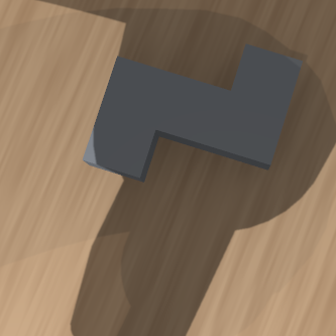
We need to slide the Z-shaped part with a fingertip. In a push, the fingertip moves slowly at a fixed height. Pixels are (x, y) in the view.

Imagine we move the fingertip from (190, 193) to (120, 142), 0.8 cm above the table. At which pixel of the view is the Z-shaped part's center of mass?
(194, 114)

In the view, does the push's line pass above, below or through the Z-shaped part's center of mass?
Below it

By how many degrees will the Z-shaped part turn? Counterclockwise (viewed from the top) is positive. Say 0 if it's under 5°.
-20
